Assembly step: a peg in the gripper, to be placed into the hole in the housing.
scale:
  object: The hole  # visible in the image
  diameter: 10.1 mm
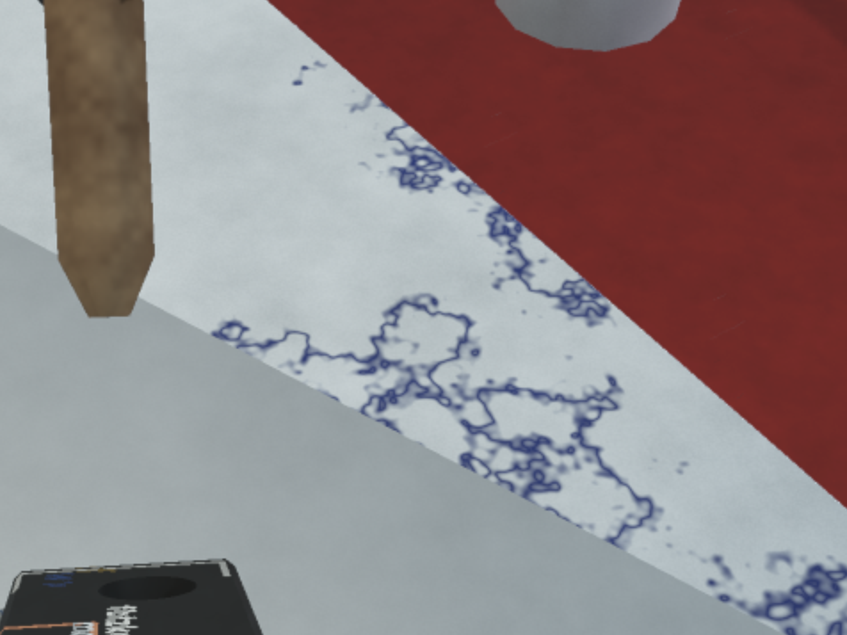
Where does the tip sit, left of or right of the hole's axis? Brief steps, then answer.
Tip at [109, 316], hole at [147, 587]
Gap along the axis ≈ 27.4 mm
Pushed straight in, it lands at [126, 592]
Its miss has a component of 21.5 px left
Scale that way ≈ 9.88 px/mm
Offset = 21.5 / 9.88 = 2.2 mm
Final answer: left
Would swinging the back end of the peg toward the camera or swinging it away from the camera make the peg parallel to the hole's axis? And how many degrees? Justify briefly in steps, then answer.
If it were straight, the peg would be seen about 88° from end-on
It's seen about 90° from end-on
Its back end leans 90 - 88 = 2° away from the camera, so its tip points toward the camera
Final answer: 2° toward
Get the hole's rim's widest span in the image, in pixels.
98
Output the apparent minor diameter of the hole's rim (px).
23
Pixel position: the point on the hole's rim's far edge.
[146, 576]
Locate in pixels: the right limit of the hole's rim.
[196, 584]
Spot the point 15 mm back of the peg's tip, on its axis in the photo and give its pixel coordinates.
[101, 156]
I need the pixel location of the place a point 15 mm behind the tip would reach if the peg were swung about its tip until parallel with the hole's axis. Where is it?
[99, 155]
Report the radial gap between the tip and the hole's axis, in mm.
2.6
